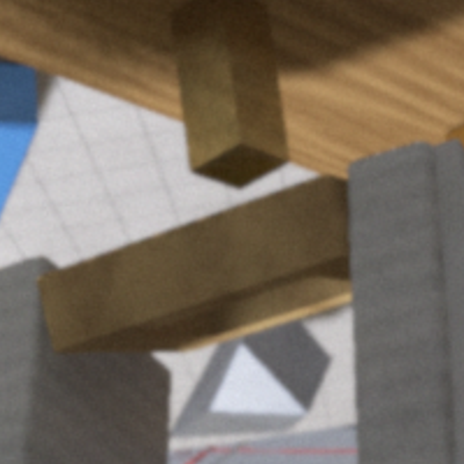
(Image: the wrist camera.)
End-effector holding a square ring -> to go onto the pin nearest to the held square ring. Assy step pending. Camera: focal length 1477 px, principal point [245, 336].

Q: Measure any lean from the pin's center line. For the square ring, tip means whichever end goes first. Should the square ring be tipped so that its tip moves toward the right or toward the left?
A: Its tip should move toward the right.
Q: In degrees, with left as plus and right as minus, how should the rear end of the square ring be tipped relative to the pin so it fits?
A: +8°
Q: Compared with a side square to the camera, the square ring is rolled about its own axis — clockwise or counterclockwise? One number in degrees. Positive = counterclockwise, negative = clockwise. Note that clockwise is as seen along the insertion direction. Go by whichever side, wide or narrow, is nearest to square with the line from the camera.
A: 21
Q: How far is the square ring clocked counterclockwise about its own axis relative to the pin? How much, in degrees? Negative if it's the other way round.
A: -18
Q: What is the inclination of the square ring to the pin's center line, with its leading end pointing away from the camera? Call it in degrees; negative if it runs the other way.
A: -13
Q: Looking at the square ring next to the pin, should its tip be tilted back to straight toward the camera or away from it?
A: Its tip should be tilted back away from the camera.
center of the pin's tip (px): [240, 171]
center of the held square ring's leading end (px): [240, 238]
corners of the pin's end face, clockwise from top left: [196, 175], [241, 150], [284, 166], [240, 190]
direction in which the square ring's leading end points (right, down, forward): [-0.26, -0.96, 0.12]
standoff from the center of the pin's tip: 7.4 mm
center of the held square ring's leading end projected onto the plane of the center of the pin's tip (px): [230, 167]
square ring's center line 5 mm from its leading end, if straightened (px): [246, 288]
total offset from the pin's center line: 1.3 mm
